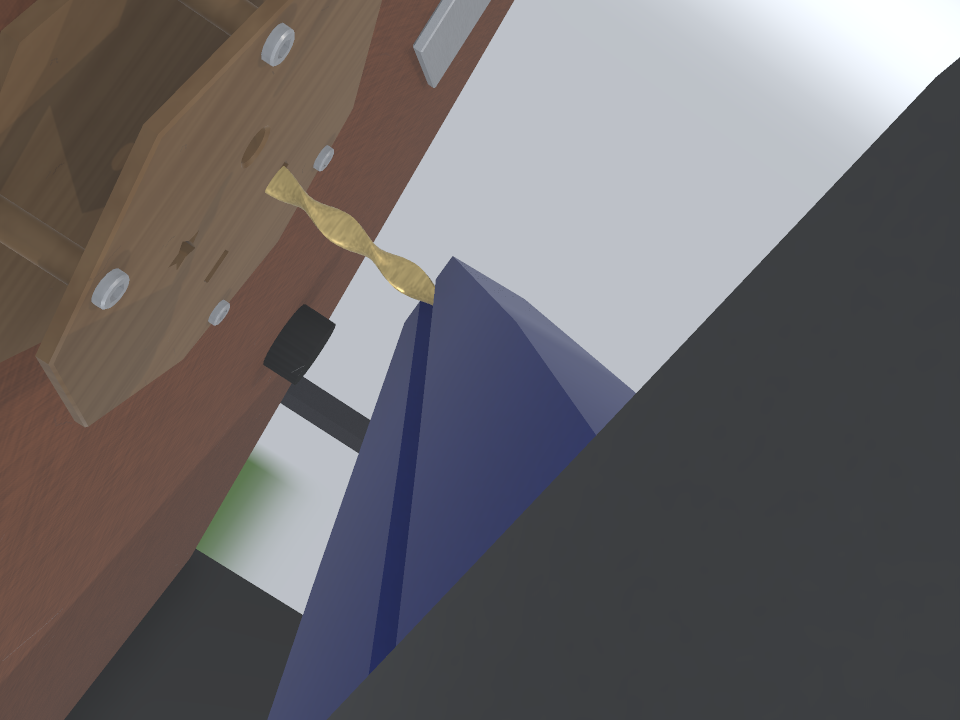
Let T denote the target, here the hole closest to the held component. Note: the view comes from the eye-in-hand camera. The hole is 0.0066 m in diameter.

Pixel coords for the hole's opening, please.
(255, 147)

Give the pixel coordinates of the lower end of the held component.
(274, 179)

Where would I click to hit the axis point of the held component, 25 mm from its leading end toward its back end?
(411, 280)

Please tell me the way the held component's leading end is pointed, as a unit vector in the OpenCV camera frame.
[-0.80, -0.59, -0.08]

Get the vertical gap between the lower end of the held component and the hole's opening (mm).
6 mm

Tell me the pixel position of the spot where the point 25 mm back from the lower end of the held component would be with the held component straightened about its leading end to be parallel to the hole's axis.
(415, 273)

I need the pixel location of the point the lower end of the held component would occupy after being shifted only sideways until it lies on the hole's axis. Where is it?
(290, 170)

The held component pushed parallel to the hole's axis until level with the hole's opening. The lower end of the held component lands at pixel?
(238, 154)

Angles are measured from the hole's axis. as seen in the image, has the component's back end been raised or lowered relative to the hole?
it's been lowered.

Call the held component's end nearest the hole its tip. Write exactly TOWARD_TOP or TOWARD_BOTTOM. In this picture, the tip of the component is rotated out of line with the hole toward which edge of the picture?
TOWARD_TOP

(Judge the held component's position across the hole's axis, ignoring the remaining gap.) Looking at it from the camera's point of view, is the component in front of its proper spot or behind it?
front

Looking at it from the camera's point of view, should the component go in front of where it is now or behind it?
behind
